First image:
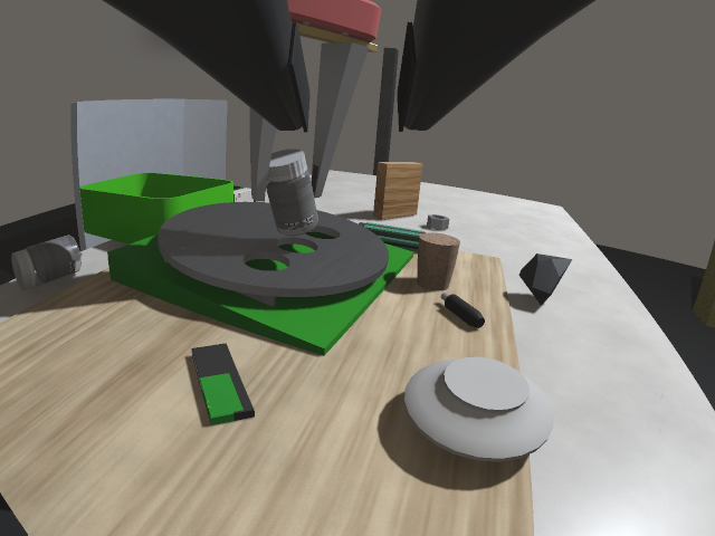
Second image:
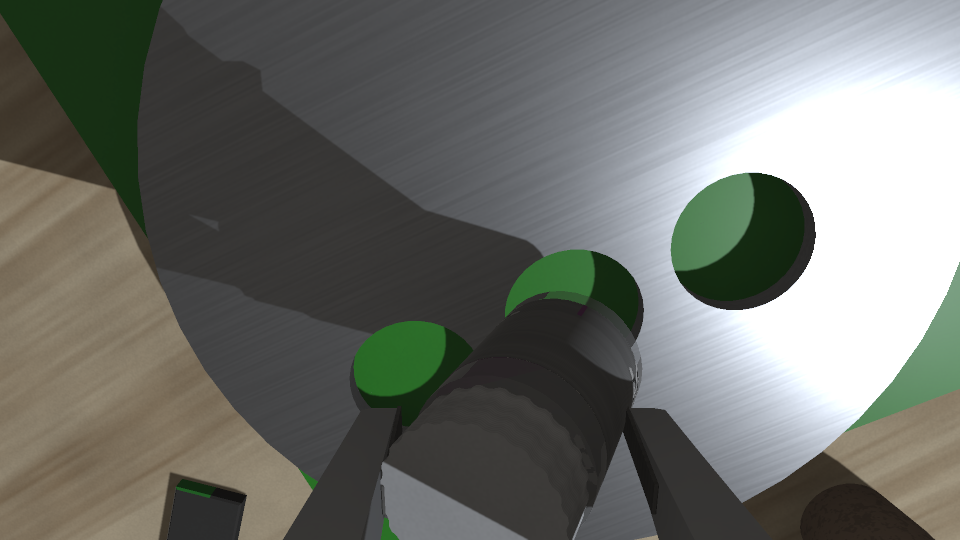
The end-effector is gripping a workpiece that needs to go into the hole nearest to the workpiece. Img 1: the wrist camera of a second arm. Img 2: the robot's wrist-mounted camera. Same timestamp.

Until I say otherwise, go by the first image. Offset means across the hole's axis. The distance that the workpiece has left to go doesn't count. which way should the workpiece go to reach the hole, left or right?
right

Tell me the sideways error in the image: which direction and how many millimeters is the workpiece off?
Left, 1.0 mm

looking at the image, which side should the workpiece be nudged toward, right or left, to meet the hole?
right

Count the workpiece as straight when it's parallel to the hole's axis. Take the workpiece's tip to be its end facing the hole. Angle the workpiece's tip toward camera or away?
toward

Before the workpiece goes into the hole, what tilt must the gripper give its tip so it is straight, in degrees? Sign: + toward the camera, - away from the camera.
+13°

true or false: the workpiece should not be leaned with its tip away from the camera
true

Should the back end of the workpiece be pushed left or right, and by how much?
Right, 18°

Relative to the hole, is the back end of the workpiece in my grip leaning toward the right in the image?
No

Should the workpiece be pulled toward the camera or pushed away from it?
pushed
